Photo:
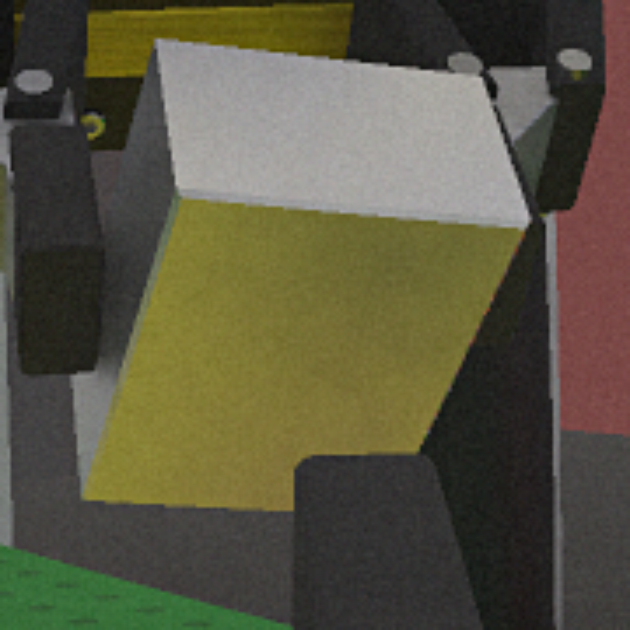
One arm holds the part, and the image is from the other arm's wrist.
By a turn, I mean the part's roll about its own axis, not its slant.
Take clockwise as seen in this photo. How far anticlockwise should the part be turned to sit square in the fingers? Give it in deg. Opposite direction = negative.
9.2
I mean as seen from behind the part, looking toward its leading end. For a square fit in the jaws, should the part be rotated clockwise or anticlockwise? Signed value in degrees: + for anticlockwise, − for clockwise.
-9.2
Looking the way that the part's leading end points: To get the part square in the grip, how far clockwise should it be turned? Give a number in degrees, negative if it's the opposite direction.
9.2
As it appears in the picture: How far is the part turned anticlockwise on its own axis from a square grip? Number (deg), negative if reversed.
-9.2
